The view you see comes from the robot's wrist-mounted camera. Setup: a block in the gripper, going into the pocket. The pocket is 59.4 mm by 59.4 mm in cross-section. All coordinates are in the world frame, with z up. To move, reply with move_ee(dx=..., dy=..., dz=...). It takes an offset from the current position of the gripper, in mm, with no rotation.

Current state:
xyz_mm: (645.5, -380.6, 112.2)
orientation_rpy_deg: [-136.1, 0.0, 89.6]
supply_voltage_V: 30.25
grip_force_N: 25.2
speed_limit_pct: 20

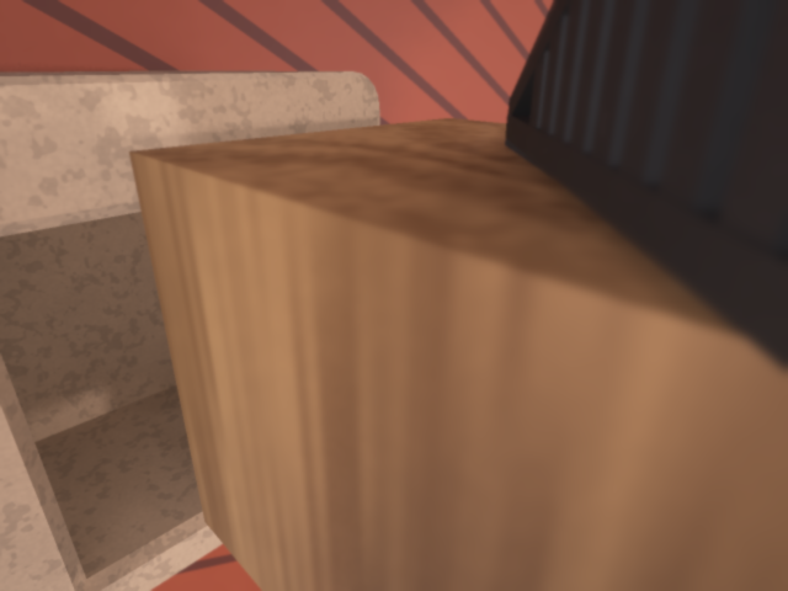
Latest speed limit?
20%
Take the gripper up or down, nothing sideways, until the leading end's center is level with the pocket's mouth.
move_ee(dx=0.0, dy=0.0, dz=-10.6)
